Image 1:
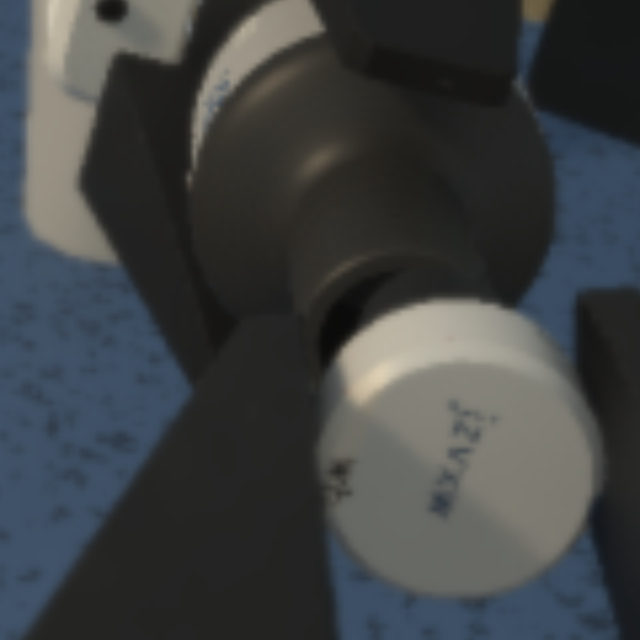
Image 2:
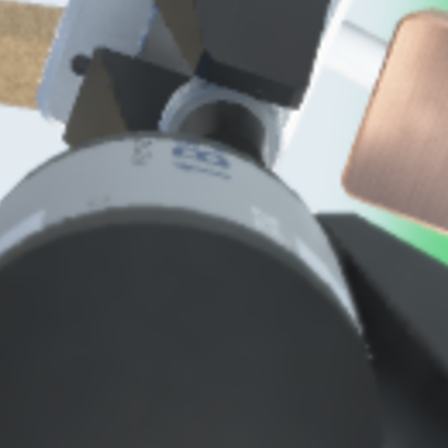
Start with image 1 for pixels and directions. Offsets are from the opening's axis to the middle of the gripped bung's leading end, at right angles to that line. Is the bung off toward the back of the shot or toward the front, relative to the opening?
Toward the front

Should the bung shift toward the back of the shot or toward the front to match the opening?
Toward the back

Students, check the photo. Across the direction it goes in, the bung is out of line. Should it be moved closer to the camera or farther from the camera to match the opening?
Farther

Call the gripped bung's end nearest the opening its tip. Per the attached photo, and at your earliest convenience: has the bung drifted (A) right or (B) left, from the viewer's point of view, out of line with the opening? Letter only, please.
A

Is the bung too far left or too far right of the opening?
right

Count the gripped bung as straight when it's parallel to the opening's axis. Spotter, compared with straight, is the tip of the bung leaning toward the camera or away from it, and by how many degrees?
Away from the camera, 3°

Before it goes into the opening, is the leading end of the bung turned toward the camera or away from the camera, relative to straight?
away

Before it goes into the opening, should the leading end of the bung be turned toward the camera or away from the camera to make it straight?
toward
